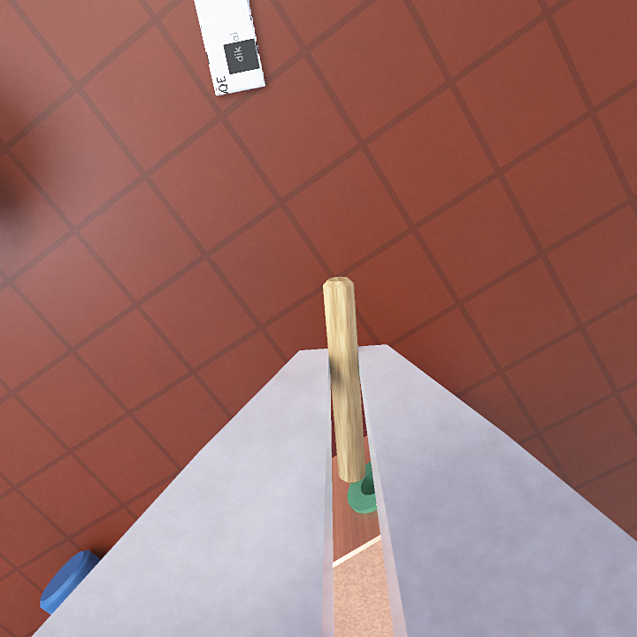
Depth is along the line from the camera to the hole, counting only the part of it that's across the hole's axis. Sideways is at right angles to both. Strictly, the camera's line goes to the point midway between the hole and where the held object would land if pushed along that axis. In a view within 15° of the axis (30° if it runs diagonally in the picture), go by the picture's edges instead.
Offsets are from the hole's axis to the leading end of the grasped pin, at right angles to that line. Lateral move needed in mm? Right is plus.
3.8 mm
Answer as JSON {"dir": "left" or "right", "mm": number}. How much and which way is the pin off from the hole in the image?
{"dir": "left", "mm": 3.8}
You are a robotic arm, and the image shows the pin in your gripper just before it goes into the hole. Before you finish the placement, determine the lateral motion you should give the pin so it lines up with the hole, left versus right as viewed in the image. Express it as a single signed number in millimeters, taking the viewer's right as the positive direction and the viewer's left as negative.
+3.8 mm
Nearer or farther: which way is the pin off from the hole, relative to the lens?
Farther
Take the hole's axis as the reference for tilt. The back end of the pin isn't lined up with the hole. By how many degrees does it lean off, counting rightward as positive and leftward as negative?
+31°
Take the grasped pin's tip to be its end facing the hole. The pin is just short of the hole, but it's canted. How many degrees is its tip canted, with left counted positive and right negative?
+31°
